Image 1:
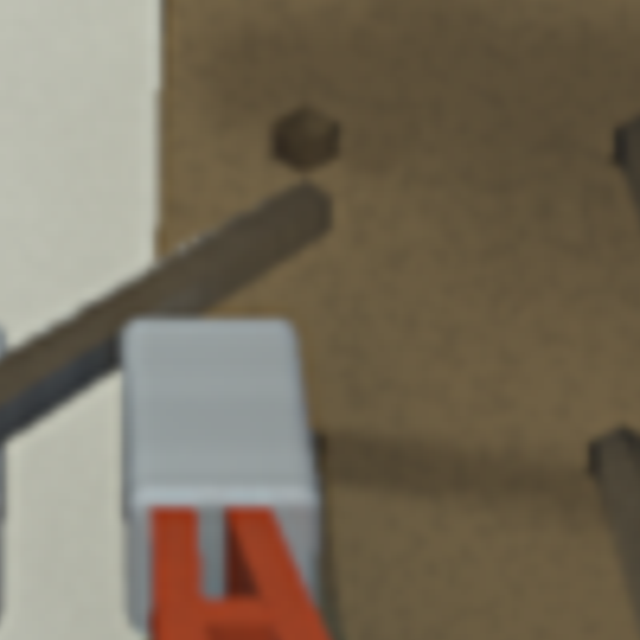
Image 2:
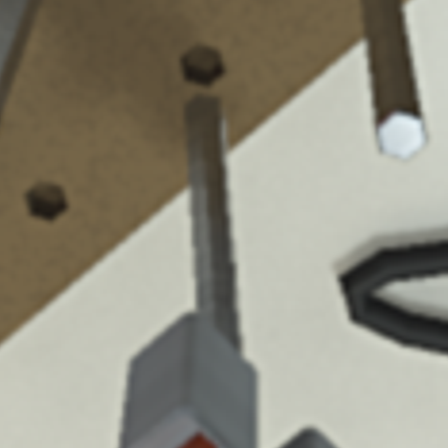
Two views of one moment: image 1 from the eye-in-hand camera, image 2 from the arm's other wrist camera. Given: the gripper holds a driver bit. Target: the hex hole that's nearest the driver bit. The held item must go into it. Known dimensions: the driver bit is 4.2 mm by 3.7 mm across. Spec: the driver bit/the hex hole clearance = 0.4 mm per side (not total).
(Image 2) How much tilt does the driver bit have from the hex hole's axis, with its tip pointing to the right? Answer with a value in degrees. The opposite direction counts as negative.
-7
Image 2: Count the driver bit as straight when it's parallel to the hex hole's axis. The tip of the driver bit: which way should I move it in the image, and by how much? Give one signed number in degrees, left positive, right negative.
-7°
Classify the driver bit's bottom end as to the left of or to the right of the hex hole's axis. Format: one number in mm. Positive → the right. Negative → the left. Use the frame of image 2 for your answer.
0.6
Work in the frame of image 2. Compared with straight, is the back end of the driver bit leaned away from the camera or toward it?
Away from the camera
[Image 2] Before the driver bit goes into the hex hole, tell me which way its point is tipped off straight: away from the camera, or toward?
Toward
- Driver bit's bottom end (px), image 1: (305, 210)
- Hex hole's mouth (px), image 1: (305, 140)
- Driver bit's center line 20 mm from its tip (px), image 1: (205, 272)
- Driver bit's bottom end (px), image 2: (203, 106)
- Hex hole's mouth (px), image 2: (202, 65)
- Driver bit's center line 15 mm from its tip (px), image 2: (211, 218)
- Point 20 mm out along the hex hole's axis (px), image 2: (194, 138)
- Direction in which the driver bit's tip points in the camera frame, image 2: [-0.07, -0.75, 0.65]
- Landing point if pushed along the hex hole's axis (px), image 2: (207, 68)
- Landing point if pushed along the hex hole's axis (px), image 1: (296, 143)
